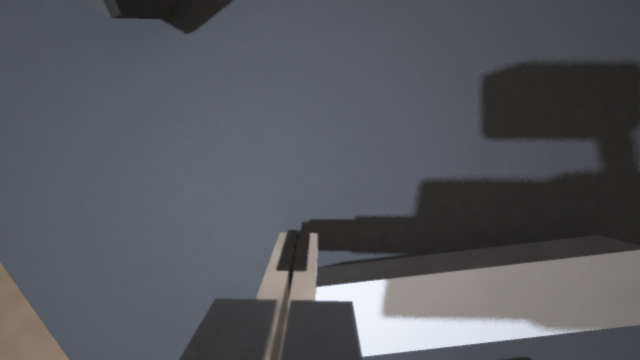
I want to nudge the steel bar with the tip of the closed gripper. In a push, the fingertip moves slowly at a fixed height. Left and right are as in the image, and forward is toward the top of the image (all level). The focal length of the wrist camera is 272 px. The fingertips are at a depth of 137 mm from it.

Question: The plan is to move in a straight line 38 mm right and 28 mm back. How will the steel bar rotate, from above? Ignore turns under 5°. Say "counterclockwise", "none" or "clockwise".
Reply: counterclockwise
